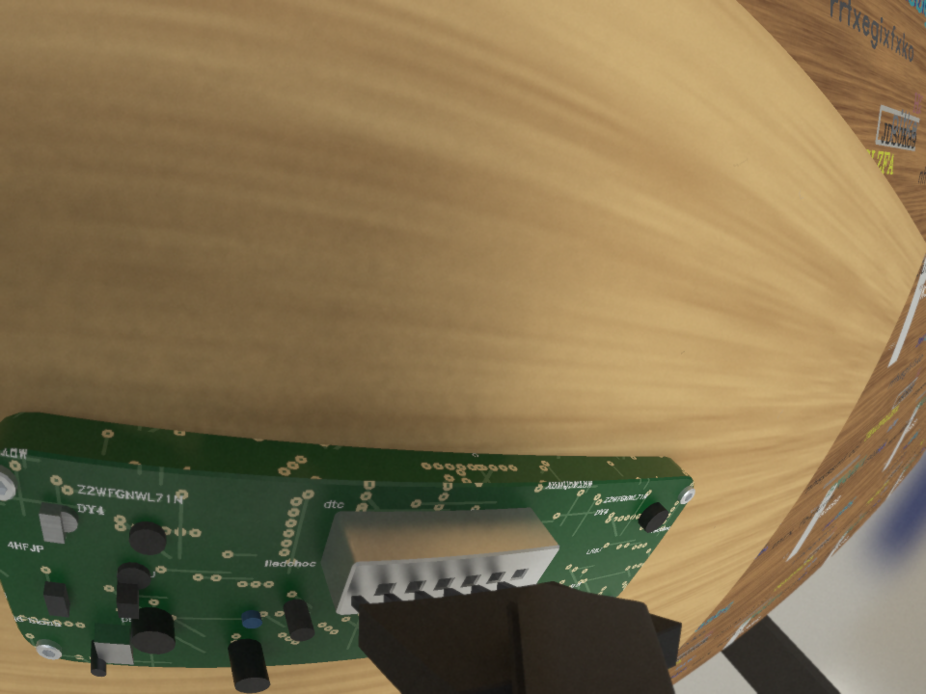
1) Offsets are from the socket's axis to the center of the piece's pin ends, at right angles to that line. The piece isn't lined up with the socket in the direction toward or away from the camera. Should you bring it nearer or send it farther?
Farther

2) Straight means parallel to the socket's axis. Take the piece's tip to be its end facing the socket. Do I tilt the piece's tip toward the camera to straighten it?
Yes.

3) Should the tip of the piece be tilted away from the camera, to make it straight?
No

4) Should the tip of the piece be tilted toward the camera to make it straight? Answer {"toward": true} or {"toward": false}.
{"toward": true}

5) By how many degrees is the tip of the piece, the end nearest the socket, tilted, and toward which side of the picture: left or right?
17.4° to the left

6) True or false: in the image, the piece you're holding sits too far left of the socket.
True
